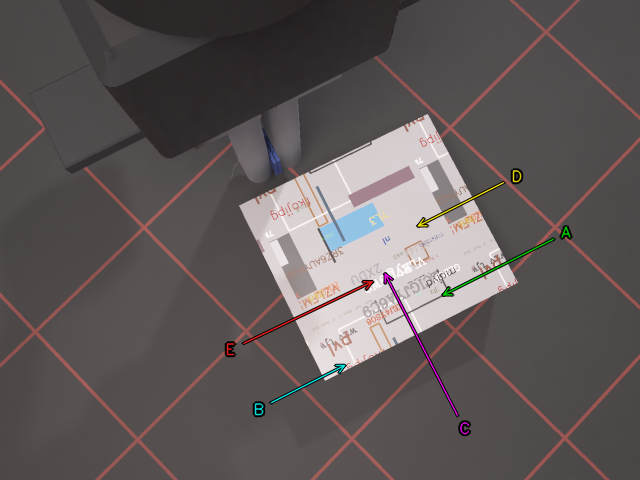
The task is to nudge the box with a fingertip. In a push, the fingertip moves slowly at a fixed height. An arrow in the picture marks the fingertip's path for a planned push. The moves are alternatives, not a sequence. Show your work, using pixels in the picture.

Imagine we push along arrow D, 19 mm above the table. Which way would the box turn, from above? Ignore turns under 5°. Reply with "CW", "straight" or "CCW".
Center of mass: (374, 248)
Path: (503, 182) to (418, 225)
The line of the push goes through the center of mass.
That leaves almost no lever to turn it.
Answer: straight

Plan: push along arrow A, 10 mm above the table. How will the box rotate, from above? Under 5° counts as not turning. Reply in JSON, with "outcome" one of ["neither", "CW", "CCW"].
Center of mass: (374, 248)
Path: (553, 239) to (443, 294)
Looking along the push, its line passes 28 mm left of the center of mass.
Pushing on the left turns it clockwise.
Answer: {"outcome": "CW"}
